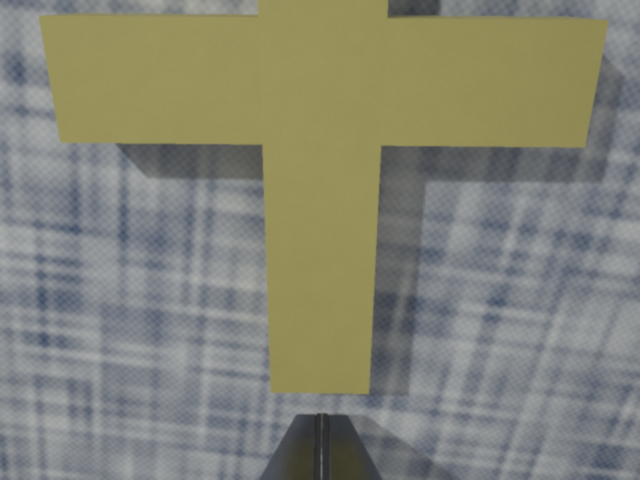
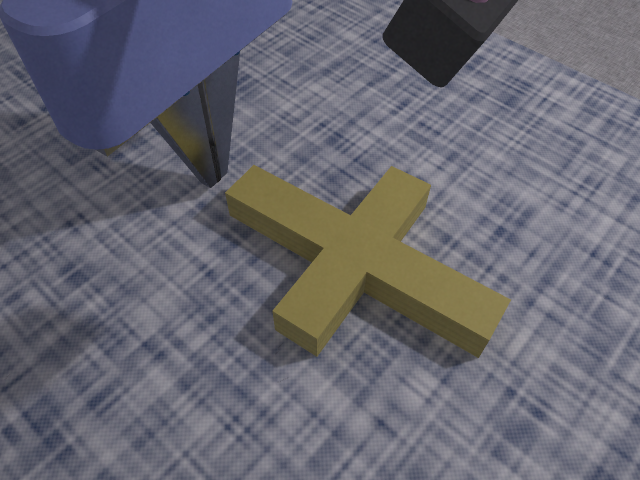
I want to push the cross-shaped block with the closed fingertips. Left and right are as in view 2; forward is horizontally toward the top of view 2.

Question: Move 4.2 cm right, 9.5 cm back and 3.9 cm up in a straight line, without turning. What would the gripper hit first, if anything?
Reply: The cross-shaped block
